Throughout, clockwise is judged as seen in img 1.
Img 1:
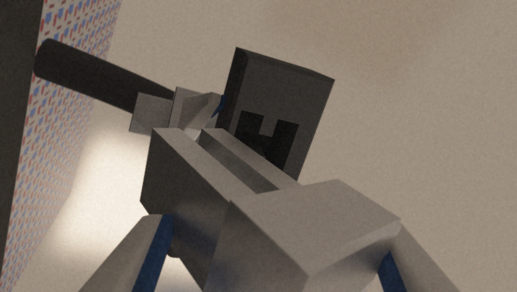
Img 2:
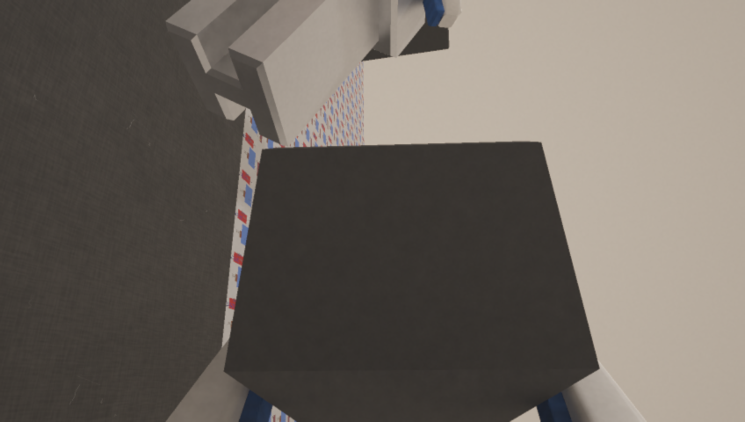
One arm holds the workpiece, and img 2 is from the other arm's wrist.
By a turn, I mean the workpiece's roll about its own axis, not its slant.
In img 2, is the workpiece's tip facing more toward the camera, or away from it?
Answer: Toward
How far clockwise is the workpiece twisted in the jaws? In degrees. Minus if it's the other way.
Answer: 22
